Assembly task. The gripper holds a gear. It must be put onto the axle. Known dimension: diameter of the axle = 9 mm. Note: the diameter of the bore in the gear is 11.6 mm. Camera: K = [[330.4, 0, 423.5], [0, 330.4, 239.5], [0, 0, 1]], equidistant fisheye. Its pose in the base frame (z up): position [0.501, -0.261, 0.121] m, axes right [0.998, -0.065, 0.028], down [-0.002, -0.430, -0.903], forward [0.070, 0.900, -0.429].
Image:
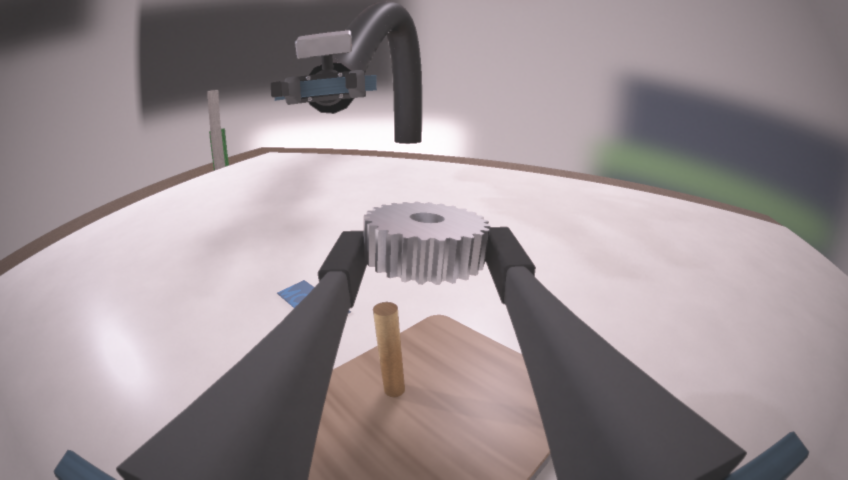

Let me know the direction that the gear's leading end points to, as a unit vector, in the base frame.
[-0.04, -0.08, -1.00]
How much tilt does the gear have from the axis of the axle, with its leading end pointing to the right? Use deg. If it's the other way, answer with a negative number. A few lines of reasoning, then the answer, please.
Leading end at (424, 255)
10 mm back along its center line: (426, 228)
If it were straight, that would be at (423, 228)
The difference has a component of 2.9 px to the right
At about 3.02 px/mm, that's 2.9 / 3.02 = 1.0 mm
Its back end leans asin(1.0 / 10) = 6° that way, so its leading end points to the left
So: -6
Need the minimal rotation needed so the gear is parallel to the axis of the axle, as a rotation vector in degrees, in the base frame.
[1, -5, 0]
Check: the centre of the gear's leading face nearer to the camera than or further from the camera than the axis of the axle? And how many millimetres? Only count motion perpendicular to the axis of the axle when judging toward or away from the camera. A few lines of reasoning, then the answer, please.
Leading end at (424, 255), axle at (385, 308)
Gap along the axis ≈ 17.7 mm
Pushed straight on, it lands at (425, 299)
Its miss has a component of 6.5 px further from the camera
Scale that way ≈ 1.51 px/mm
Offset = 6.5 / 1.51 = 4.3 mm
So: further, 4.3 mm
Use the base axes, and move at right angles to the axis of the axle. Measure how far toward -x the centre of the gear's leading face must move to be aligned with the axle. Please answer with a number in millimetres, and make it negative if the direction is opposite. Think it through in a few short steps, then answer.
Move to the right ≈ -14.7 mm, along [1.00, 0.02, 0.05]
Move further from the camera ≈ -4.3 mm, along [-0.02, 1.00, -0.06]
x: -14.7 × 1.0 + -4.3 × -0.02 = -14.6 mm
So: 14.6
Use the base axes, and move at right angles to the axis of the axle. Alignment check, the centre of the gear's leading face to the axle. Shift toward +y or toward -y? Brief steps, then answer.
Move to the right ≈ -14.7 mm, along [1.00, 0.02, 0.05]
Move further from the camera ≈ -4.3 mm, along [-0.02, 1.00, -0.06]
y: -14.7 × 0.02 + -4.3 × 1.0 = -4.6 mm
So: -y
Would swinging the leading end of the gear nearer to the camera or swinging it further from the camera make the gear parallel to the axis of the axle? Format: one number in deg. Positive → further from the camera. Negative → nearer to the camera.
1
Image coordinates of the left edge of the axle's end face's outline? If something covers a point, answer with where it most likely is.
(372, 309)
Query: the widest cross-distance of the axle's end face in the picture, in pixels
25 px
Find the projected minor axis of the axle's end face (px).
14 px
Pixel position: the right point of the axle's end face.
(398, 307)
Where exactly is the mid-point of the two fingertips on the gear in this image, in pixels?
(425, 244)
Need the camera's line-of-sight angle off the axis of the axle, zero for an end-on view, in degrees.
56 degrees
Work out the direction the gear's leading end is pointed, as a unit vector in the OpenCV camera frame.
[-0.07, 0.93, 0.36]
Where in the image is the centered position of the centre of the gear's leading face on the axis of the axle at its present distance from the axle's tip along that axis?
(381, 263)
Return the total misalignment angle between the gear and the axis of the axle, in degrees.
6 degrees
